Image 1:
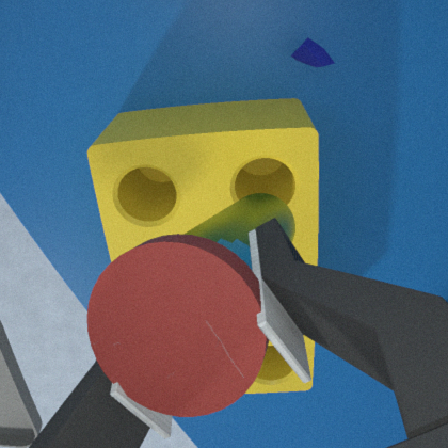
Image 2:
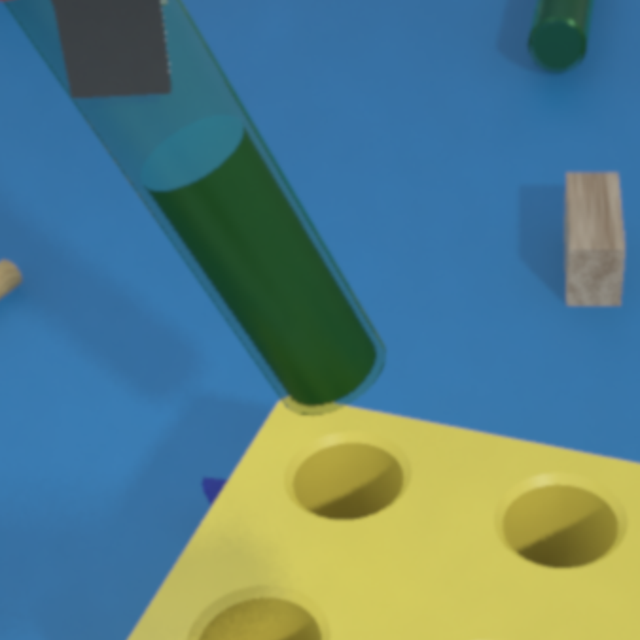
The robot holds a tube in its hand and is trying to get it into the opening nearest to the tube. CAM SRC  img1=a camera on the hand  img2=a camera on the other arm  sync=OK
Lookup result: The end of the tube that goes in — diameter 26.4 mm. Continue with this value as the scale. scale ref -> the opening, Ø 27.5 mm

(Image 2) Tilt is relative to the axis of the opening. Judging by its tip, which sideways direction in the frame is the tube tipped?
Right

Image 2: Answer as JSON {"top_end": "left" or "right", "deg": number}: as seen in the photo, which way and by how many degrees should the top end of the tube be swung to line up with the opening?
{"top_end": "right", "deg": 21}

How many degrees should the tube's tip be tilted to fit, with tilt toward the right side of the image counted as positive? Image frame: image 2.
-21°

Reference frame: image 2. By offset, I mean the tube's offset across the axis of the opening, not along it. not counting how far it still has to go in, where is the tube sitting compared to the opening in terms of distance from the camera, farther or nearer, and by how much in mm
nearer, 3.5 mm

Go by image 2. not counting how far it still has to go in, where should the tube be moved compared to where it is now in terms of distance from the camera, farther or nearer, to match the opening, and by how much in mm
farther, 3.5 mm

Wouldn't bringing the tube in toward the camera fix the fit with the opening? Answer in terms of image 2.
No
